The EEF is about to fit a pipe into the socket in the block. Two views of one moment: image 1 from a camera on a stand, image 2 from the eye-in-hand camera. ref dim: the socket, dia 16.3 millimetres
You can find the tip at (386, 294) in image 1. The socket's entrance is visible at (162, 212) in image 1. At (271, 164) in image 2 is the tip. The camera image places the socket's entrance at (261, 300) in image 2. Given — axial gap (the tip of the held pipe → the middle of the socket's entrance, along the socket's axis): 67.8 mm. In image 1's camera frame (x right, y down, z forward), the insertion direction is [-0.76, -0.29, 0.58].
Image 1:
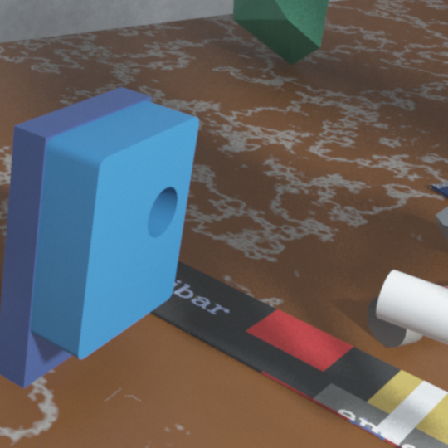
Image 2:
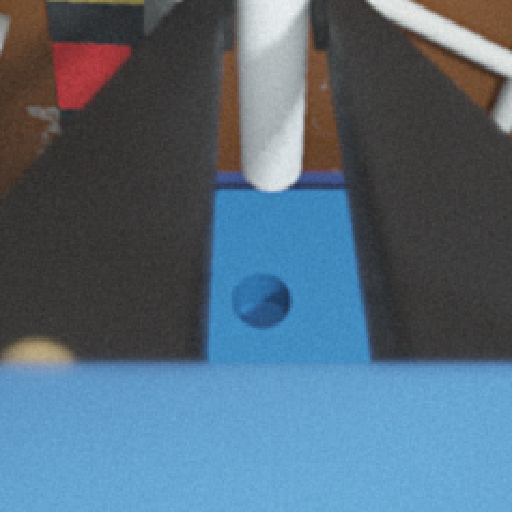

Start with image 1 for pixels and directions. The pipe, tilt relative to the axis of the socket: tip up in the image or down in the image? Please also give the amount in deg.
Down, 2°

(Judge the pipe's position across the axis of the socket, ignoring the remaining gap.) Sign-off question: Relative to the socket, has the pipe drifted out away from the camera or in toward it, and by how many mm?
In toward the camera, 2.8 mm

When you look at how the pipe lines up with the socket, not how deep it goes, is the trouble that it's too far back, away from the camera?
No
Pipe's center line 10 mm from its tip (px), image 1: (426, 308)
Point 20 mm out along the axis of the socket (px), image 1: (221, 236)
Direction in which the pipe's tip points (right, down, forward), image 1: [-0.77, -0.26, 0.58]
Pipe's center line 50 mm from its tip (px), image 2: (272, 6)
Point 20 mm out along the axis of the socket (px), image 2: (262, 263)
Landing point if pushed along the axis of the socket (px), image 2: (267, 311)
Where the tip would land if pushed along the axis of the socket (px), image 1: (161, 204)

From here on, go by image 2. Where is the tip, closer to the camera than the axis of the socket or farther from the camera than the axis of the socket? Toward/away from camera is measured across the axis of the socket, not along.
Closer

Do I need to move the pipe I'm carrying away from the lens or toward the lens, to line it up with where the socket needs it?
I need to move it away from the lens.

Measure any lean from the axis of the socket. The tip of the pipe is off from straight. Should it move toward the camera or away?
toward

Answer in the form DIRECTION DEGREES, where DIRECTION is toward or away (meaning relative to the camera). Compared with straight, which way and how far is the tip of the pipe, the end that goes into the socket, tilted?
away 2
